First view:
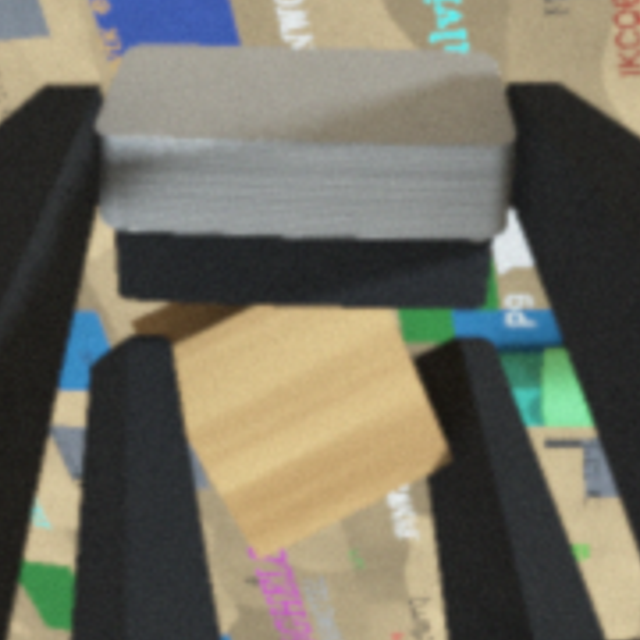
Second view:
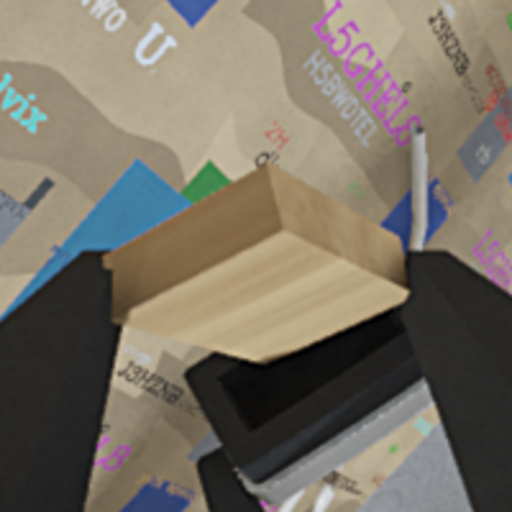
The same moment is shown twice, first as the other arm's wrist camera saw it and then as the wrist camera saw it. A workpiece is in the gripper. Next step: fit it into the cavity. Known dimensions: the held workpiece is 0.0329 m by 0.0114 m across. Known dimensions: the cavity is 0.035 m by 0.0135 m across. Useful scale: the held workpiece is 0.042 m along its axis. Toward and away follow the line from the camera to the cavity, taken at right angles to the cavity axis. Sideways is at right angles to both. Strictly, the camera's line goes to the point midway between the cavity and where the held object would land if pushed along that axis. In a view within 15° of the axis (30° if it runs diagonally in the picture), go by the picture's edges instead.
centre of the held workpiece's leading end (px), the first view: (244, 287)
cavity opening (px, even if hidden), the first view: (304, 255)
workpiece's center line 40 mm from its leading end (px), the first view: (341, 484)
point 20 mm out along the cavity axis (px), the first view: (301, 374)
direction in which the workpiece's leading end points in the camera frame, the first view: [-0.37, -0.86, -0.34]
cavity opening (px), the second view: (310, 355)
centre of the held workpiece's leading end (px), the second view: (330, 302)
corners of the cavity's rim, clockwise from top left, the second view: (216, 378), (368, 278), (407, 329), (248, 434)
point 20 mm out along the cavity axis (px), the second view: (283, 311)
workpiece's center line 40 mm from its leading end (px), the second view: (192, 247)
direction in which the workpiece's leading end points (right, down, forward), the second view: [0.62, 0.29, 0.73]
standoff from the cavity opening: 7.4 mm
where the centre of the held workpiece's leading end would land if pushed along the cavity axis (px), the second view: (338, 319)
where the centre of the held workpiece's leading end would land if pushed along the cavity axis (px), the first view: (243, 241)
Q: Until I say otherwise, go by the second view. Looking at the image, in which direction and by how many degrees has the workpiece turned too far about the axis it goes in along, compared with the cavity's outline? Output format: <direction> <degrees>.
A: clockwise 20
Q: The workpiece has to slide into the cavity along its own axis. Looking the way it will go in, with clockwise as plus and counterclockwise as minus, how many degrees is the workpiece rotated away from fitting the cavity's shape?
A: +20°
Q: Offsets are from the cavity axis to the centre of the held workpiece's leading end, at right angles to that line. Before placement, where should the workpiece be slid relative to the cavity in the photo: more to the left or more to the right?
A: It should be slid more to the left.
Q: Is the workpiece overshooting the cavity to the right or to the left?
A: right
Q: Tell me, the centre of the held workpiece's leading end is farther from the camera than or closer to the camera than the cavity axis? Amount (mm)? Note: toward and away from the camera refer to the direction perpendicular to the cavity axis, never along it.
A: farther, 3.8 mm
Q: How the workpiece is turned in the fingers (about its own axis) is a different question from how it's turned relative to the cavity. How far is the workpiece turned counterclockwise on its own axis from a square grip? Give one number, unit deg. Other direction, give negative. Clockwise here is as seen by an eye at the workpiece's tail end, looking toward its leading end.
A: +14
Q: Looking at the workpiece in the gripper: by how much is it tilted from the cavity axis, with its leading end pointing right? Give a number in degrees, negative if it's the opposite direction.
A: +22
